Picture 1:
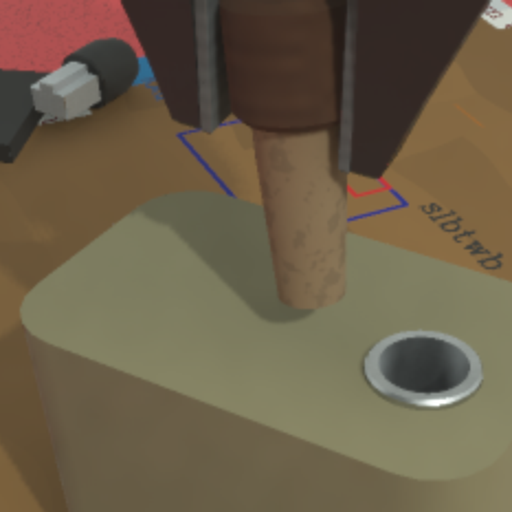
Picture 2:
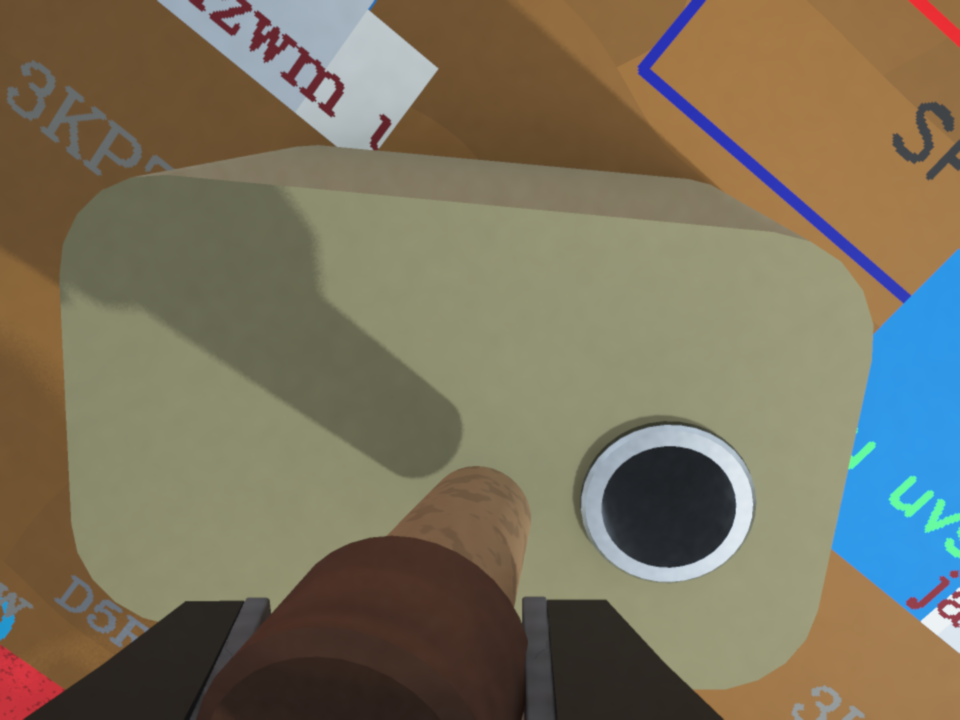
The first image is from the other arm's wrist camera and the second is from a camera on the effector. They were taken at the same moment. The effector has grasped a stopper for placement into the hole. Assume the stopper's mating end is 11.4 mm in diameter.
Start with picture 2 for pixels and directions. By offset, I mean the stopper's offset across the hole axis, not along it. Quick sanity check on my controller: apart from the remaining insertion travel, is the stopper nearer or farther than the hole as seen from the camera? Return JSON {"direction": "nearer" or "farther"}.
{"direction": "nearer"}
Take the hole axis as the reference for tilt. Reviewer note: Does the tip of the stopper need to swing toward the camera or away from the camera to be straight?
The tip needs to swing 5.0° toward the camera.
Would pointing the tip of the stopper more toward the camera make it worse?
No
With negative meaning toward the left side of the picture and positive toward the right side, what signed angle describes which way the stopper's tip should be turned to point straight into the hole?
-6.0°
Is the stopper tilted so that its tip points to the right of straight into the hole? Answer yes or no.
yes
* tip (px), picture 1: (312, 292)
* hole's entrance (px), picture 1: (424, 364)
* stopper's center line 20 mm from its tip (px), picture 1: (300, 140)
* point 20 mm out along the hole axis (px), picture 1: (436, 227)
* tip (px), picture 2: (479, 515)
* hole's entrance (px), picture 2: (668, 508)
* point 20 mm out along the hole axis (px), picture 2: (700, 629)
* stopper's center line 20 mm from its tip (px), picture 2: (421, 623)
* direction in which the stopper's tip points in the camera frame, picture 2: [0.19, -0.20, 0.96]
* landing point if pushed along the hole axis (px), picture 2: (484, 489)
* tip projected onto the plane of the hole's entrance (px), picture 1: (312, 327)
